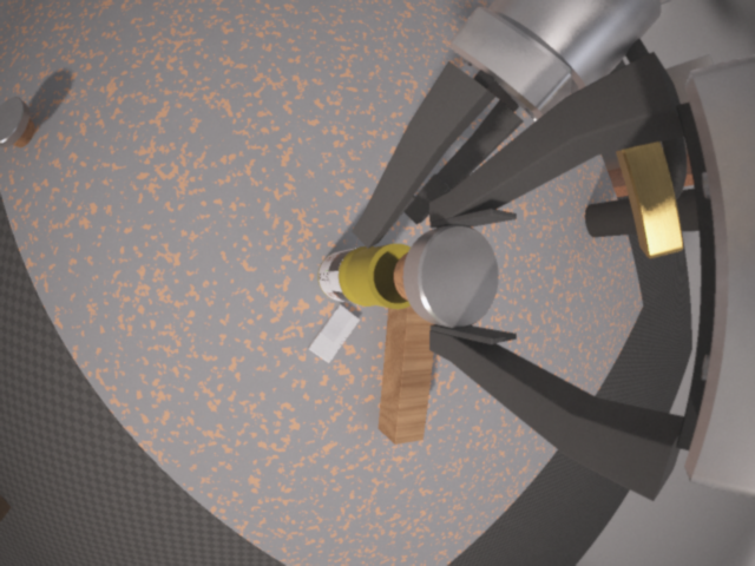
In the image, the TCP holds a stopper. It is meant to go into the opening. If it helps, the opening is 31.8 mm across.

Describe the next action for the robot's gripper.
It's lined up and straight, so push it straight in.

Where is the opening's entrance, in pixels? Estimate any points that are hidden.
(398, 276)

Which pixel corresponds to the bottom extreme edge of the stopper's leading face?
(417, 302)

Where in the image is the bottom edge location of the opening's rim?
(398, 303)

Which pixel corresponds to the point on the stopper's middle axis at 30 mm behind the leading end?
(452, 276)

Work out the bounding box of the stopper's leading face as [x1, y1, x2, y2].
[394, 250, 438, 302]

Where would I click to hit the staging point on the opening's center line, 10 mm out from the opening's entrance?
(407, 276)

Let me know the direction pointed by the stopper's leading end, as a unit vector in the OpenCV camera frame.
[-0.41, 0.00, 0.91]

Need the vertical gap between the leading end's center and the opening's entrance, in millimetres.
20.8 mm

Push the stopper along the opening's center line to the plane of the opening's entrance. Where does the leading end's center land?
(398, 276)

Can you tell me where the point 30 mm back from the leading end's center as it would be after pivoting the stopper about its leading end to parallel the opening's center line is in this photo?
(452, 276)
